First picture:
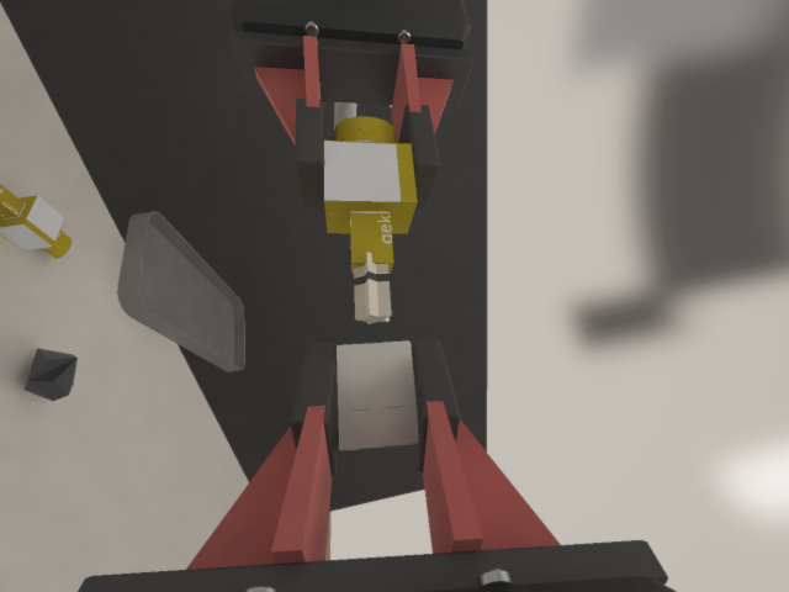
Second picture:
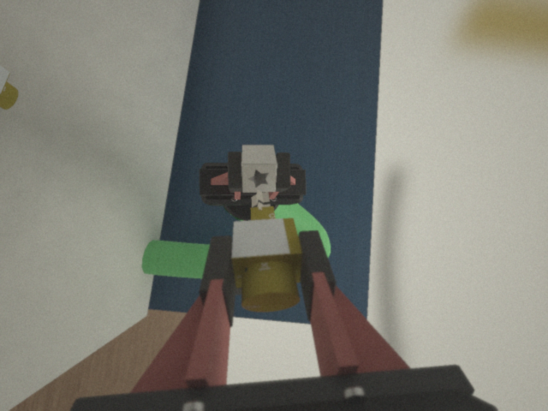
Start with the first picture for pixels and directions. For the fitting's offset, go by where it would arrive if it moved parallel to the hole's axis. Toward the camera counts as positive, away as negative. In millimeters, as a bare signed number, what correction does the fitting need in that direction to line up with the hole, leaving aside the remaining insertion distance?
-8.2
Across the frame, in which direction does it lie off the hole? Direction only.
right
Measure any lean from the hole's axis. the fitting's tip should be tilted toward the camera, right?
no
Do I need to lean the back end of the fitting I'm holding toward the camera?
Yes.
